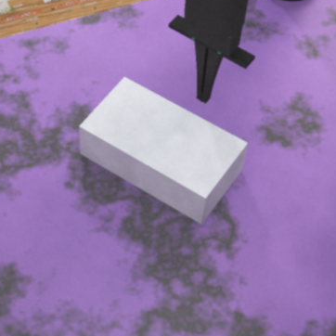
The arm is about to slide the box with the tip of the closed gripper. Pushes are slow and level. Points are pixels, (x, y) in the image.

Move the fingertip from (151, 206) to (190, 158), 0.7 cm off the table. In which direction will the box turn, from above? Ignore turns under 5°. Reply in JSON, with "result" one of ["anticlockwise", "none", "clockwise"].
{"result": "anticlockwise"}
